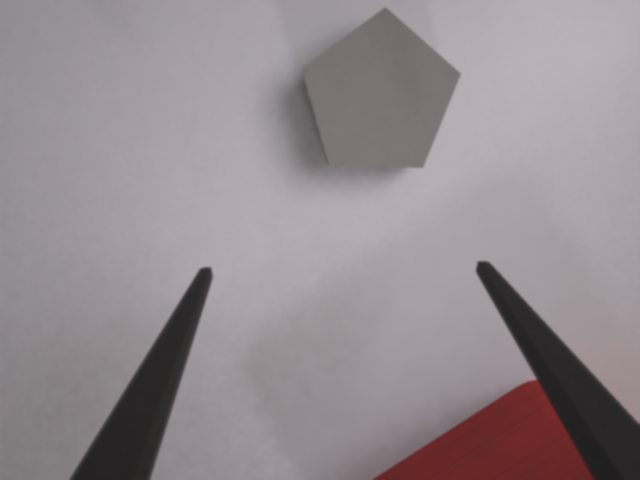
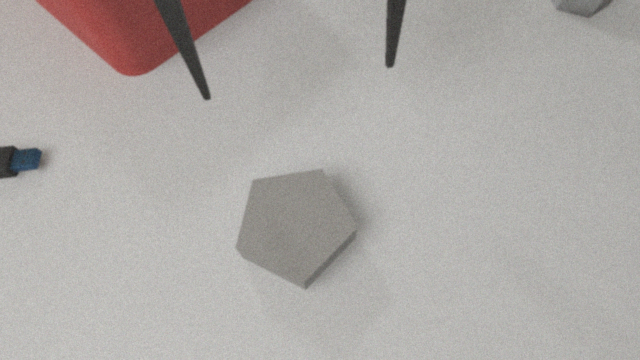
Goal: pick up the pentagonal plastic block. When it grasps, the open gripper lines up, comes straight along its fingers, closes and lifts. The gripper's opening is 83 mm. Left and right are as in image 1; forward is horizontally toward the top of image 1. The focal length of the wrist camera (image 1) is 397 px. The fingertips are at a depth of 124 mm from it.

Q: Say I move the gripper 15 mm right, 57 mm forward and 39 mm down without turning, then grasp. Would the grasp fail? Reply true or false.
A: false

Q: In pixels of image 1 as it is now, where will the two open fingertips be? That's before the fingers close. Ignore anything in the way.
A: (268, 95) and (486, 92)

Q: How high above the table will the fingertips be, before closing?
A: 8 mm
